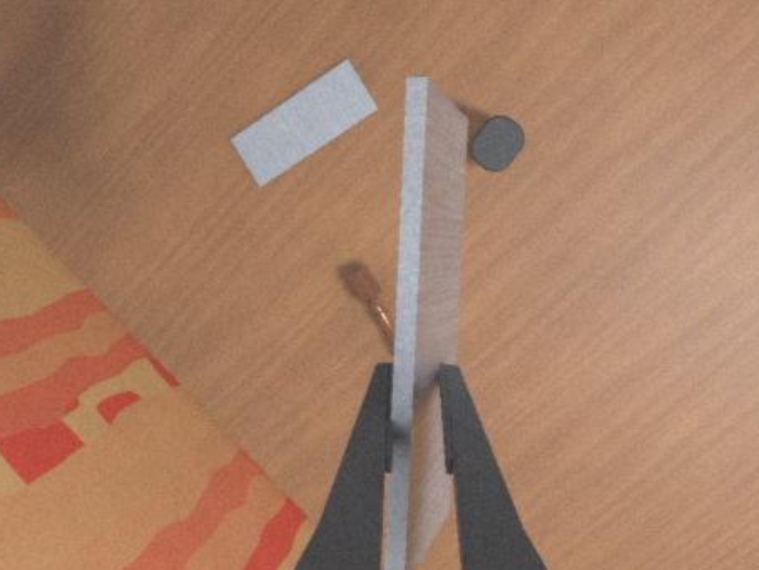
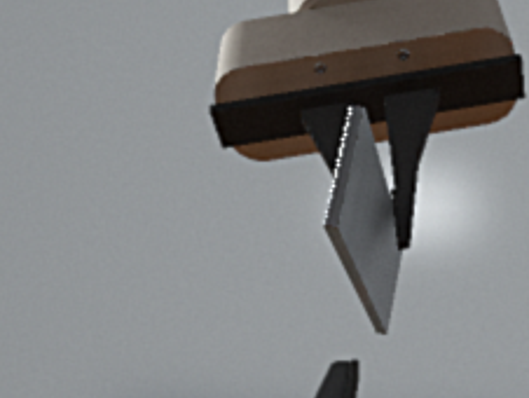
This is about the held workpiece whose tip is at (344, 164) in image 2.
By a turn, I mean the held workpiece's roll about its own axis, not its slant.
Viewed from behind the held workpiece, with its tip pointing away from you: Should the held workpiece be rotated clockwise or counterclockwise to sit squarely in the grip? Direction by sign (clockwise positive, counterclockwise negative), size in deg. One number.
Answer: 17.6
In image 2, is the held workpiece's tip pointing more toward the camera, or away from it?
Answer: toward
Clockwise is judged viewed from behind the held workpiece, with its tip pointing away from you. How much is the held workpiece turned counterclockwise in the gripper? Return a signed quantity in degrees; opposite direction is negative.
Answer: 17.6
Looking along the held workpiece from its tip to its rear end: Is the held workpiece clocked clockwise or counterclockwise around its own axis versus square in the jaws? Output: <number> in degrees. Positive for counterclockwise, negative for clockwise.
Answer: -17.6
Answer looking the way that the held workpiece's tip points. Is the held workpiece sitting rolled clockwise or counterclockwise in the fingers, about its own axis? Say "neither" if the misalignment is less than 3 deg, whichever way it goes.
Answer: counterclockwise
